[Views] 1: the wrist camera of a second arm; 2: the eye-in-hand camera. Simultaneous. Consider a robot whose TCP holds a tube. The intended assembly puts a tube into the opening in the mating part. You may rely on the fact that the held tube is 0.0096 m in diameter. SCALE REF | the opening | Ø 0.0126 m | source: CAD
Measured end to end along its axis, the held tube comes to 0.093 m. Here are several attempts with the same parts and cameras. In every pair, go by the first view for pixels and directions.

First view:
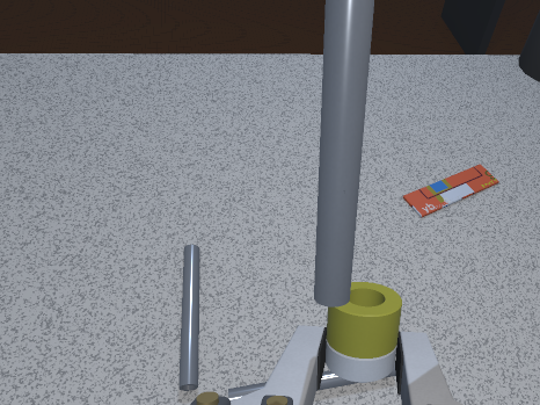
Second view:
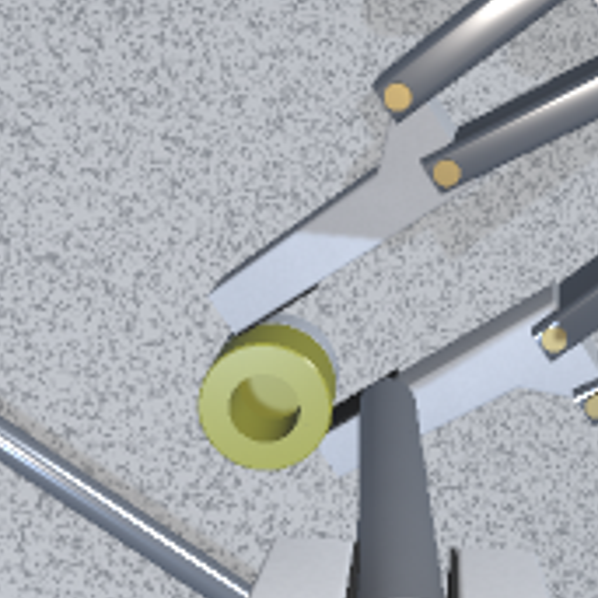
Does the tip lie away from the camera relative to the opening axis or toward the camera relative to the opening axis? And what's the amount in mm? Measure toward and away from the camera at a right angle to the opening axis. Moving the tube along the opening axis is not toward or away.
Toward, 20.0 mm
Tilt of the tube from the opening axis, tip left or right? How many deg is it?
Left, 0.5 degrees
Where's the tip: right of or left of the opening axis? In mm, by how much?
Left, 9.7 mm
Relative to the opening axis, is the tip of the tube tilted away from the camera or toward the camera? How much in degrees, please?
Away, 3.0 degrees

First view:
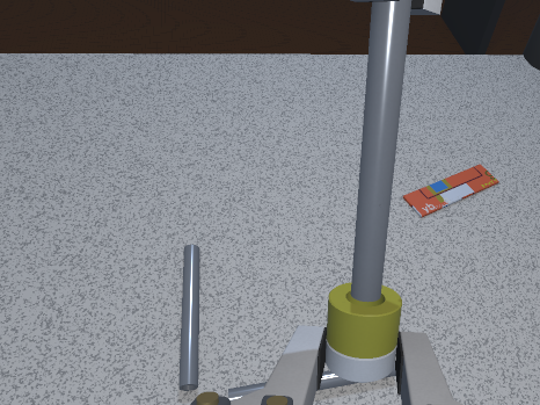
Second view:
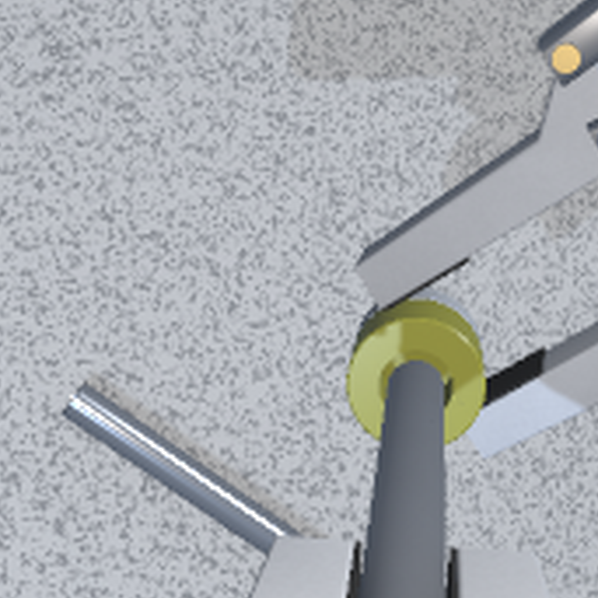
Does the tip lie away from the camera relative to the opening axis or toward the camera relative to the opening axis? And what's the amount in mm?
0.0 mm
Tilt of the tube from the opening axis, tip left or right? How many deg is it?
0.0 degrees
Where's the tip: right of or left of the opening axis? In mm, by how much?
0.0 mm
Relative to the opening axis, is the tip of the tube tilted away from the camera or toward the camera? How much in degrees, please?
0.0 degrees

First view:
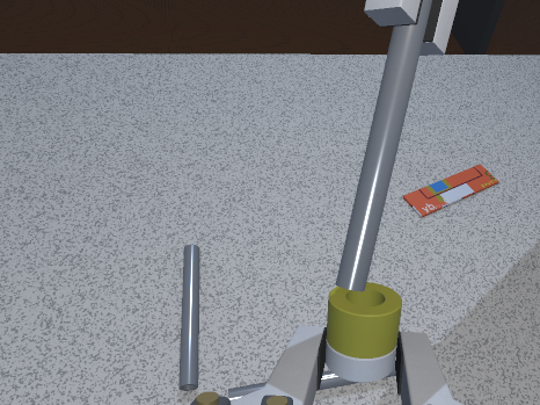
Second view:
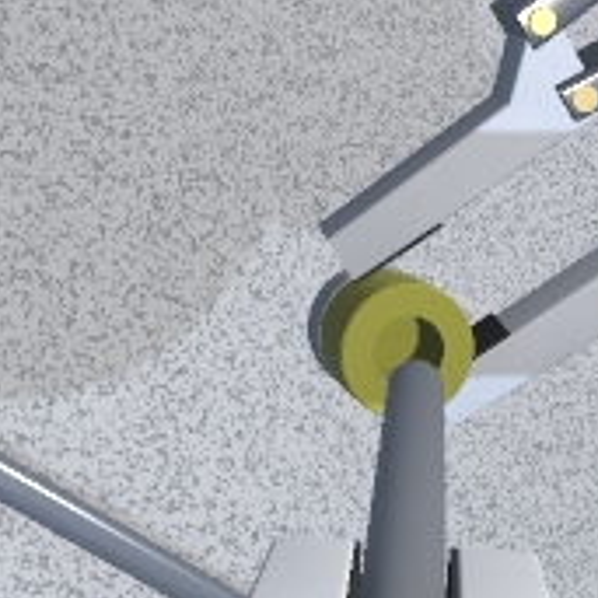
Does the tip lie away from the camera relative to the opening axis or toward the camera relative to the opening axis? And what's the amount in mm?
Away, 2.6 mm
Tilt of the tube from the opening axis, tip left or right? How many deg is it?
Left, 8.4 degrees
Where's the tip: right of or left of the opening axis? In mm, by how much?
Left, 5.2 mm
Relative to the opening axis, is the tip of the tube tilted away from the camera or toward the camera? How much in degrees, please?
Toward, 17.0 degrees

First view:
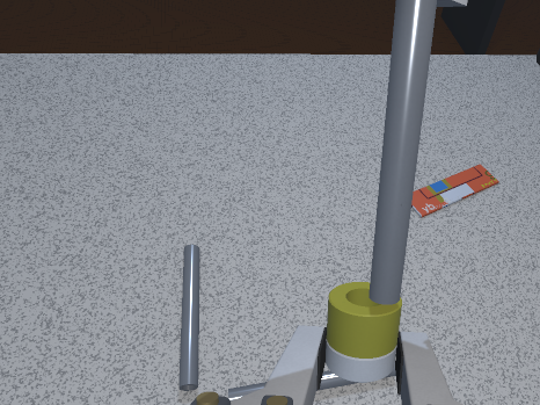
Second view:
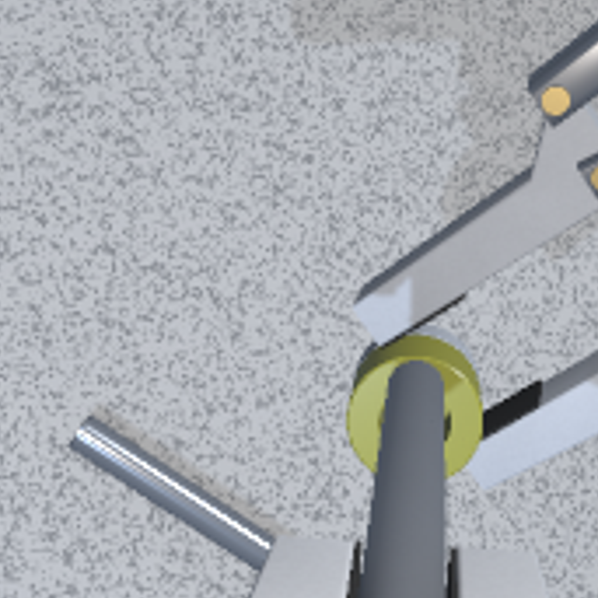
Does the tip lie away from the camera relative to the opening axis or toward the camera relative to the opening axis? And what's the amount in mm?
Toward, 4.0 mm
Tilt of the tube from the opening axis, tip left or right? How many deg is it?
0.0 degrees
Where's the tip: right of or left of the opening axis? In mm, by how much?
Right, 5.9 mm
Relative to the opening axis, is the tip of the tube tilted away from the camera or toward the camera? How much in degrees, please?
0.0 degrees

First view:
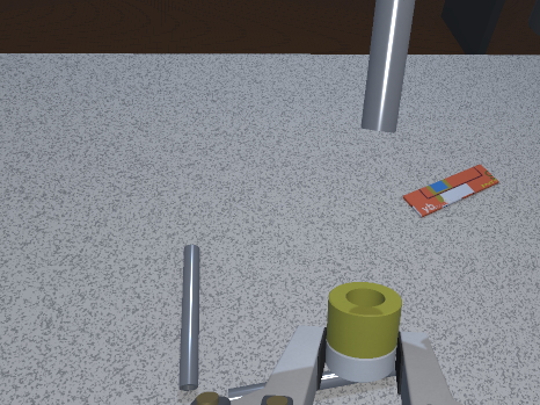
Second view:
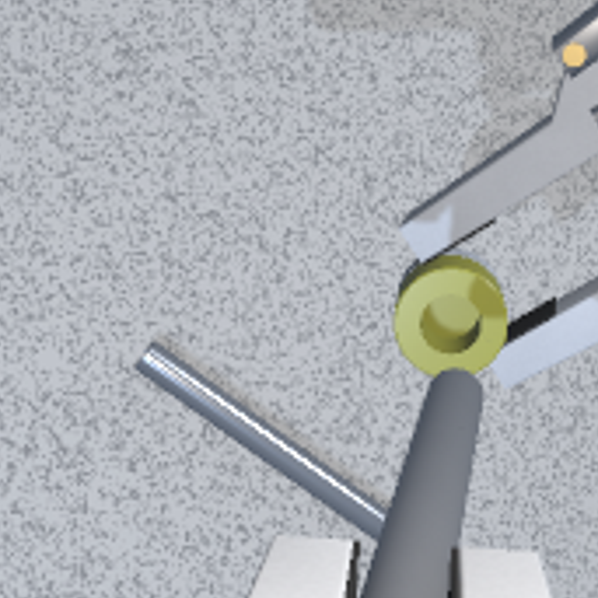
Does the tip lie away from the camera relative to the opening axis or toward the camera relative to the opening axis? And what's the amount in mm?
Toward, 0.1 mm
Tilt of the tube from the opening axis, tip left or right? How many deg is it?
Left, 2.7 degrees
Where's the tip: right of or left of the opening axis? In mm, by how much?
Left, 0.6 mm
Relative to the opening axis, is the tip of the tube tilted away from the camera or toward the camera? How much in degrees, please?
Toward, 3.7 degrees

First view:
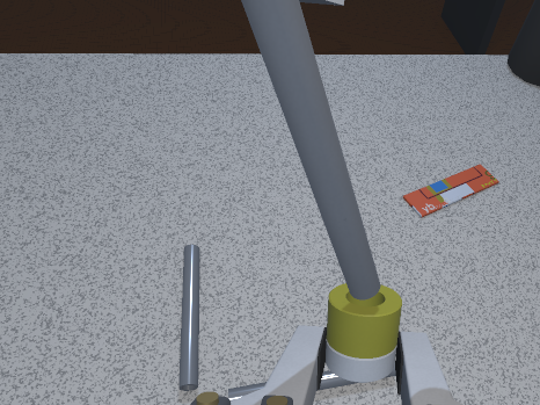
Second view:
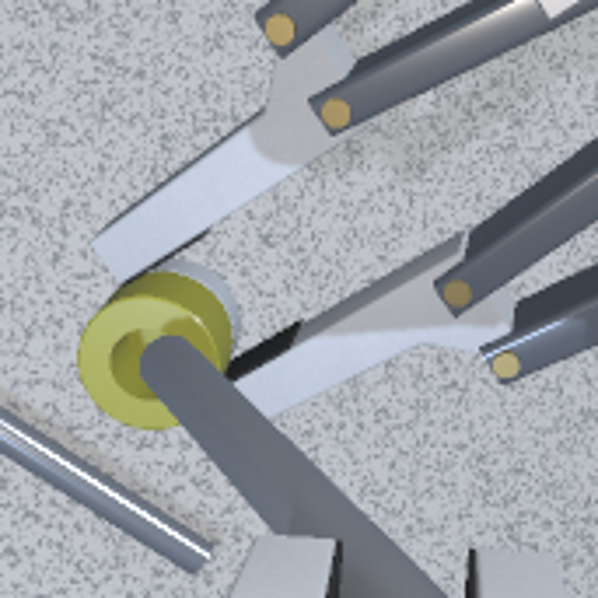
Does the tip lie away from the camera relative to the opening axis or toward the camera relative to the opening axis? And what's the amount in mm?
Toward, 5.4 mm
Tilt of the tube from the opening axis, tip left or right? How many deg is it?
Right, 15.5 degrees
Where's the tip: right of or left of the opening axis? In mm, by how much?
Left, 0.5 mm
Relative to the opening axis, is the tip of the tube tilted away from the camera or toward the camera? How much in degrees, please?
Away, 23.8 degrees
